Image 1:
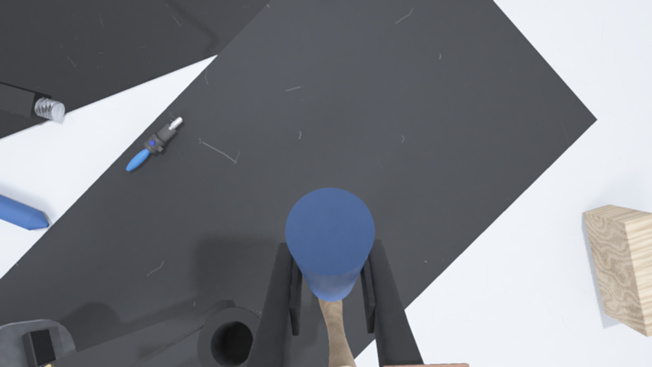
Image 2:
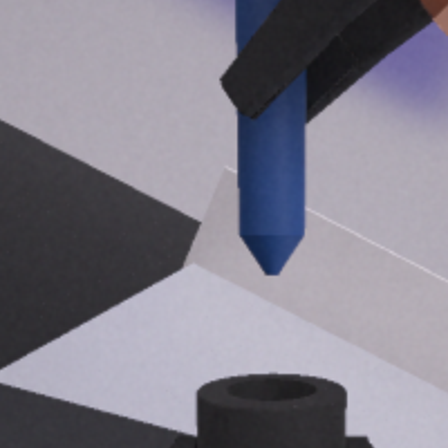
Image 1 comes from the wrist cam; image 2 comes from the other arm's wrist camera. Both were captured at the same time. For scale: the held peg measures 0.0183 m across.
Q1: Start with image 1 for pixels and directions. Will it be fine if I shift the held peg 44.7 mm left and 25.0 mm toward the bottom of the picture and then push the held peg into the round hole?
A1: Yes. It's already straight, so go ahead.
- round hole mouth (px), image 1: (232, 343)
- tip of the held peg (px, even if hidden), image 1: (331, 280)
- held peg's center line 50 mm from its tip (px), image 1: (330, 260)
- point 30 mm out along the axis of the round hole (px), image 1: (212, 346)
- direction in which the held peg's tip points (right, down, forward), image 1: [0.02, 0.36, 0.93]
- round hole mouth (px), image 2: (271, 389)
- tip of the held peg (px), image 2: (272, 275)
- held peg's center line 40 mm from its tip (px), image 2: (271, 123)
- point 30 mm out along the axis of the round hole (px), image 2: (270, 243)
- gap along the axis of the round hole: 20.4 mm
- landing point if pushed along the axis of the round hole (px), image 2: (272, 346)
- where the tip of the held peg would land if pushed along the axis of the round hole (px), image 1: (331, 285)
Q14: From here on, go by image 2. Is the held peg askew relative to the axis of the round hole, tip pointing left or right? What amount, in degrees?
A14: 0°
